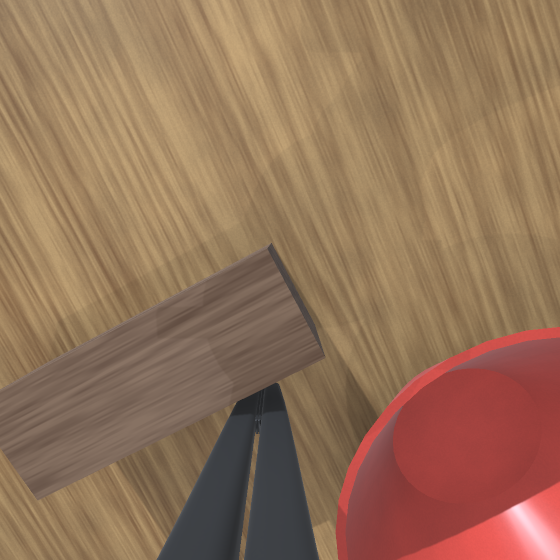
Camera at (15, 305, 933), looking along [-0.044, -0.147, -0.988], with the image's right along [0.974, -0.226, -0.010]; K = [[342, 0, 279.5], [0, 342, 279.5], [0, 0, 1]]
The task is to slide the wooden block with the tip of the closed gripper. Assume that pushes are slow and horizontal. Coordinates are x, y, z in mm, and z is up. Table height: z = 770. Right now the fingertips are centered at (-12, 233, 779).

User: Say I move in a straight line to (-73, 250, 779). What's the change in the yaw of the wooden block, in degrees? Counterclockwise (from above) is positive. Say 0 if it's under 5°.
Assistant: -17

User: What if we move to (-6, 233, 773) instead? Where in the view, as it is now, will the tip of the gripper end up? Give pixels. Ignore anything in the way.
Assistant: (276, 378)

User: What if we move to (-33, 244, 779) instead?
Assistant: (214, 374)
